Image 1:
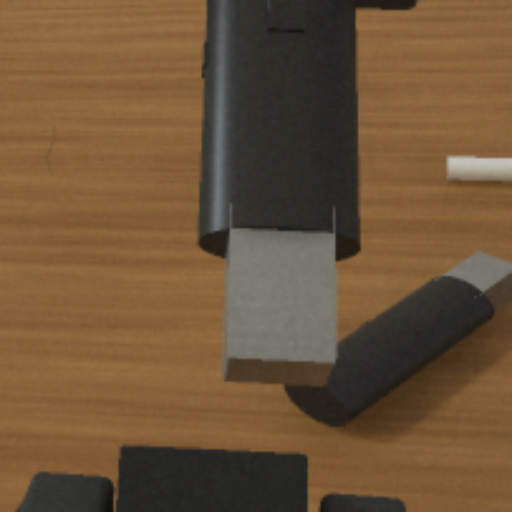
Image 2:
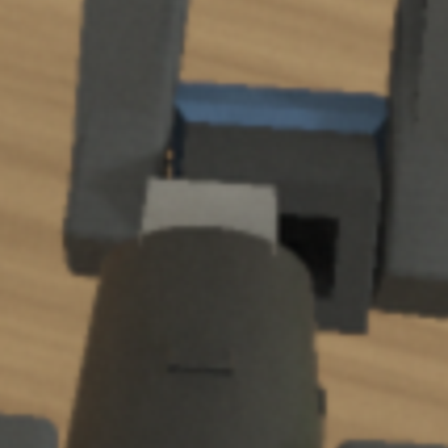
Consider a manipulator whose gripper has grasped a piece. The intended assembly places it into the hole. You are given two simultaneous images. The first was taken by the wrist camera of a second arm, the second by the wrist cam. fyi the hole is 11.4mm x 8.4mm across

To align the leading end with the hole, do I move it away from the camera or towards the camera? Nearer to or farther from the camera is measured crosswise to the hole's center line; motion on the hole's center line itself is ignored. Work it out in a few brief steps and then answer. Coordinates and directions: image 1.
Image 1: leading end at (277, 372), hole at (210, 467)
Image 2: leading end at (209, 223), hole at (275, 254)
Let g be the gap along the axis, d the offset away from image 1's camera, and s the offset to the right in image 1
s ≈ 6.8 mm
In image 1 it looks 10.0 mm out along the axis: 0.97 g - 0.25 d + 0.01 s = 10.0
In image 2 it looks -3.0 mm out along the axis: 0.36 g + 0.92 d - 0.15 s = -3.0
Solving: g = 8.8 mm, d = -5.6 mm
Answer: Away
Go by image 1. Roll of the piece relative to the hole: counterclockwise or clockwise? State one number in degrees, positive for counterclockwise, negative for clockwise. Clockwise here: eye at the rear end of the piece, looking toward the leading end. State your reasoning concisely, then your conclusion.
Across its leading end, its midline runs from (226, 370) to (328, 375)
Matched to the hole, that would run from (226, 370) to (328, 375)
So it's rolled about 0°
Answer: 0
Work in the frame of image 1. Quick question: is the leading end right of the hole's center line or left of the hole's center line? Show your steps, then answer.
Leading end at (277, 372), hole at (210, 467)
Gap along the axis ≈ 8.9 mm
Pushed straight in, it lands at (276, 456)
Its miss has a component of 66.5 px right
Scale that way ≈ 9.75 px/mm
Offset = 66.5 / 9.75 = 6.8 mm
Answer: Right
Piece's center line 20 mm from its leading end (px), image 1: (279, 200)
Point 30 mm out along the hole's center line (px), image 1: (218, 213)
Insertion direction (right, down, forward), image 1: [-0.05, 0.92, -0.40]
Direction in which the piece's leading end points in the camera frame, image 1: [-0.05, 0.92, -0.40]
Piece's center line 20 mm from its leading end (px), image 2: (203, 309)
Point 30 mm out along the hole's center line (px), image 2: (278, 390)
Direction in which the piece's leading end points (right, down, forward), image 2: [0.05, -0.30, 0.95]
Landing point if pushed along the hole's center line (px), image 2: (211, 190)
